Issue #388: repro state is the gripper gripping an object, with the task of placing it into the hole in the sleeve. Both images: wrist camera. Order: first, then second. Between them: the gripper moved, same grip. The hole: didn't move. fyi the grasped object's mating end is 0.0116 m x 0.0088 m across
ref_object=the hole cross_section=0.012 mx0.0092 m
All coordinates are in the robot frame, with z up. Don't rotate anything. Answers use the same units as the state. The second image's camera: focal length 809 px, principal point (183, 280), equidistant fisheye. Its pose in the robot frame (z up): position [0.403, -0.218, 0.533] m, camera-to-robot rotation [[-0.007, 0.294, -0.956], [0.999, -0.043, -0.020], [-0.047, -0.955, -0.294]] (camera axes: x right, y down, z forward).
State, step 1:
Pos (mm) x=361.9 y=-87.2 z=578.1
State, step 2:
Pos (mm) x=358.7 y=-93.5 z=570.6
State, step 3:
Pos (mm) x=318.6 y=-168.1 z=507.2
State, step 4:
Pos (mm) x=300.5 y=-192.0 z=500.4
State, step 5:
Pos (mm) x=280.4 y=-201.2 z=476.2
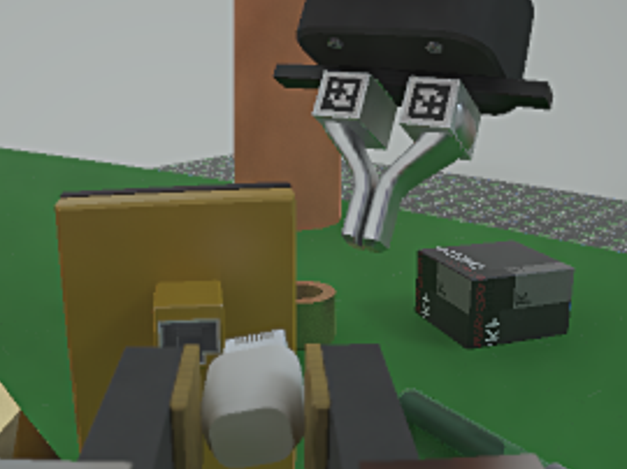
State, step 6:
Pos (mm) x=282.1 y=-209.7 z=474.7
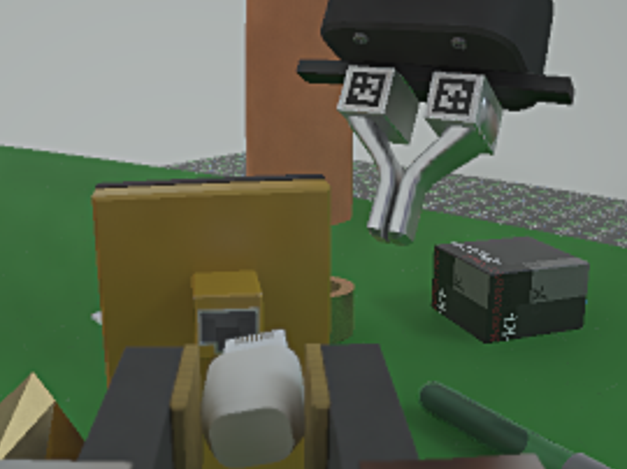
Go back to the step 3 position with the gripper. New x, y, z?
x=318.6 y=-168.1 z=507.2
